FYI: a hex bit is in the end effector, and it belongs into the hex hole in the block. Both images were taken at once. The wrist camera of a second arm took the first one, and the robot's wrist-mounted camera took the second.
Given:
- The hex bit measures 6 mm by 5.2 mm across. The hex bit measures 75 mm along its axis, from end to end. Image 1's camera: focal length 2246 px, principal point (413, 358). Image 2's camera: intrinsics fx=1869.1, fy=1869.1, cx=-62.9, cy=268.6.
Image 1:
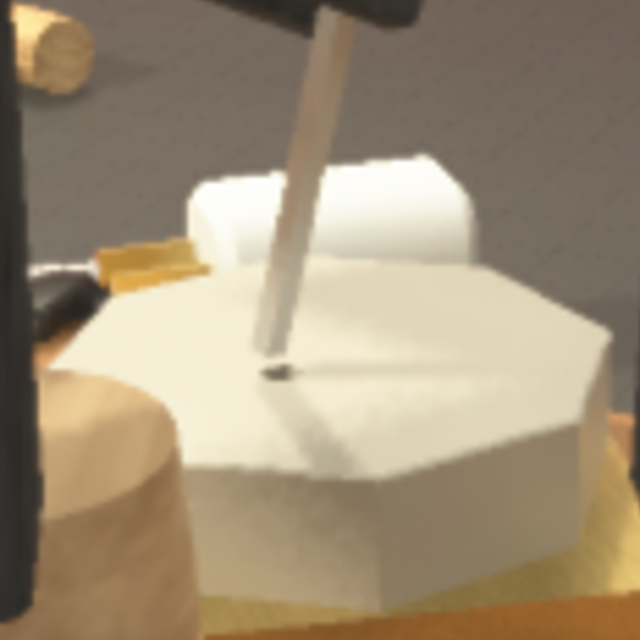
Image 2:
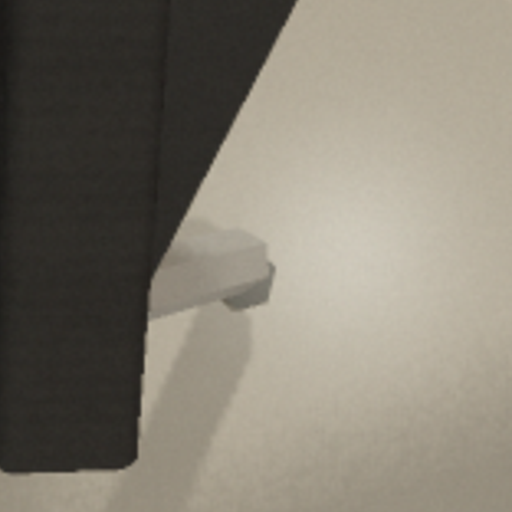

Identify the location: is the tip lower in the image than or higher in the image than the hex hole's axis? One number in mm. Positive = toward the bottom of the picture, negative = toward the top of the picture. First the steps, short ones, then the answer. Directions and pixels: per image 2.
Tip at (242, 259), hex hole at (241, 277)
Gap along the axis ≈ 4.2 mm
Pushed straight in, it lands at (244, 259)
Its miss has a component of 18.1 px toward the top of the picture
Scale that way ≈ 10.82 px/mm
Offset = 18.1 / 10.82 = 1.7 mm
Answer: -1.7
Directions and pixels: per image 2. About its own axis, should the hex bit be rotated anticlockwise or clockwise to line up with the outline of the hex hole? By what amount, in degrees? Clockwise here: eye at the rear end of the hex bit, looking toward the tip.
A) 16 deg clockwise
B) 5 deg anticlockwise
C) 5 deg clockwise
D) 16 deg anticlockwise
A
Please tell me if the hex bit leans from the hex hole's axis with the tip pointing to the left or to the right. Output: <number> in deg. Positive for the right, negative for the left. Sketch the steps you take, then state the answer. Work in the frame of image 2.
Tip at (242, 259)
10 mm back along its center line: (199, 270)
If it were straight, that would be at (235, 260)
The difference has a component of 37.0 px to the left
At about 11.83 px/mm, that's 37.0 / 11.83 = 3.1 mm
Its rear end leans asin(3.1 / 10) = 18° that way, so its tip points to the right
Answer: 18
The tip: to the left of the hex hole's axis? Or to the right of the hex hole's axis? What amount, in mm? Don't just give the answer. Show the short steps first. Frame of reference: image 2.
Tip at (242, 259), hex hole at (241, 277)
Gap along the axis ≈ 4.2 mm
Pushed straight in, it lands at (244, 259)
Its miss has a component of 2.8 px to the right
Scale that way ≈ 10.95 px/mm
Offset = 2.8 / 10.95 = 0.3 mm
Answer: 0.3 mm right
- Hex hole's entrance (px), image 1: (281, 373)
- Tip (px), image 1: (268, 347)
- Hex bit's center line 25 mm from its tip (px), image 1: (298, 205)
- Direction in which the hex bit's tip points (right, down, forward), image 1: [-0.20, 0.78, 0.60]
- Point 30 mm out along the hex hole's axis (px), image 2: (220, 282)
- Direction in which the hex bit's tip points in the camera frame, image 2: [0.51, -0.10, 0.86]
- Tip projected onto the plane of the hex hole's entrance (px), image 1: (270, 374)
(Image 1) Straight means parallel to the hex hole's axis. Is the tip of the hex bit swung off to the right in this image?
No.
